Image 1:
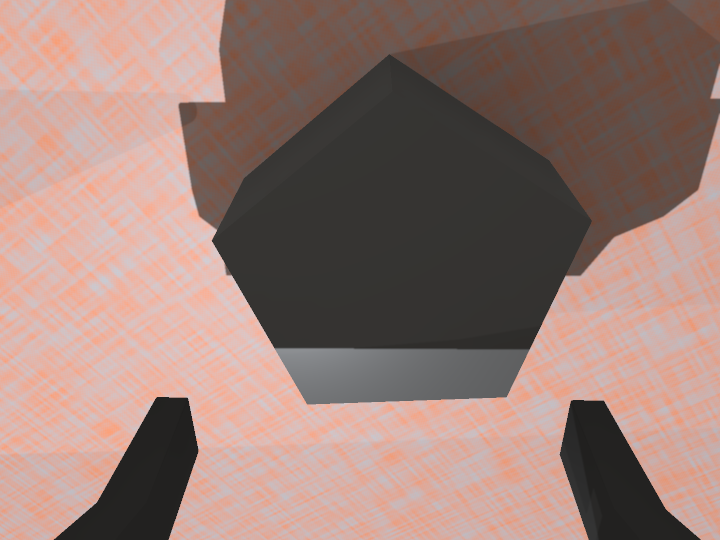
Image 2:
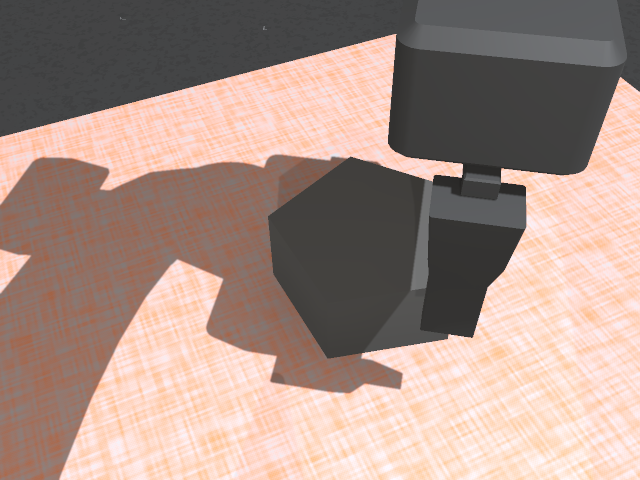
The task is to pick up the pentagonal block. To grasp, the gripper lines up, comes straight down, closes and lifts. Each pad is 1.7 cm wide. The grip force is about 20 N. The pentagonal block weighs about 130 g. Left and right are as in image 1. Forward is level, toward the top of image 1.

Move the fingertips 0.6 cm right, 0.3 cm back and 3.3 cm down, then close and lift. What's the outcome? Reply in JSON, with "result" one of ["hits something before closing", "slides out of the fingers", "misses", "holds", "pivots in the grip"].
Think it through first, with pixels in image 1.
Open fingertips: (248, 348) and (555, 350)
Their height above the table: 1.6 cm
Way in: clear.
The fingers overlap it by 2.1 cm from their tips.
Width at the pads: 5.3 cm
Once gripped, the pads press on it about 20° from head-on.
Weight: about 130 g
Center of mass: (398, 245), 3.2 cm horizontally from the middle of where it's gripped
The pads can hold that.
Answer: {"result": "holds"}

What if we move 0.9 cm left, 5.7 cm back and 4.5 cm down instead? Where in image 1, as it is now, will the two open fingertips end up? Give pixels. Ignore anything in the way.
(224, 455) and (473, 458)
